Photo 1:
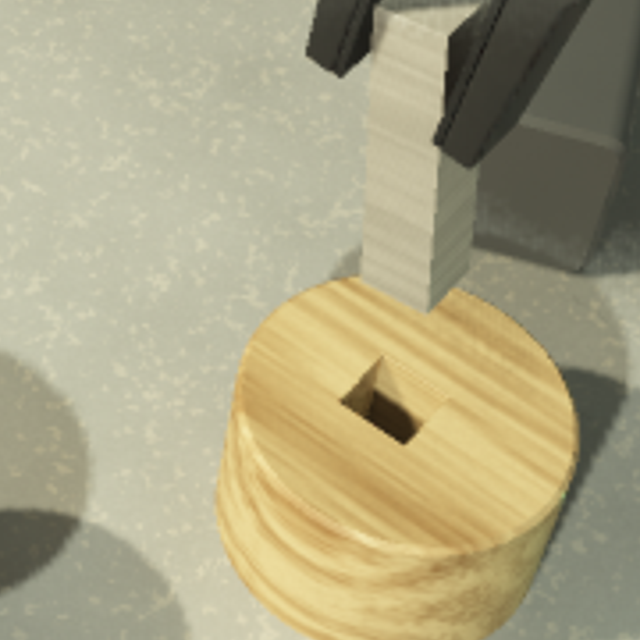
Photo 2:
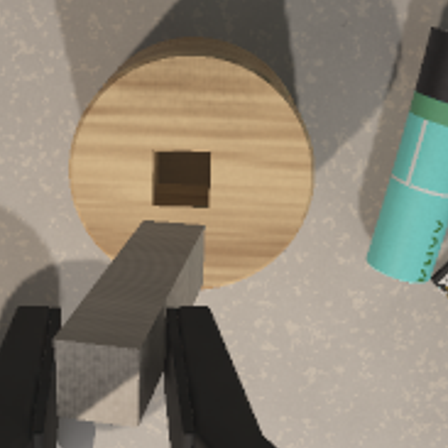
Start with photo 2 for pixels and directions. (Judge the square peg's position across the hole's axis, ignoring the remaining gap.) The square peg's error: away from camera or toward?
Away from the camera.
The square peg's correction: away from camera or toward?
Toward the camera.
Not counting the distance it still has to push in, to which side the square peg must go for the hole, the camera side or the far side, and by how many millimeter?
To the camera side, 3.7 mm.
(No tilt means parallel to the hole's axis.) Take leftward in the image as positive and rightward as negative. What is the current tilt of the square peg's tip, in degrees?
-8°
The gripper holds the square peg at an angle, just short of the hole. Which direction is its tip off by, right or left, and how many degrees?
Right, 8 degrees
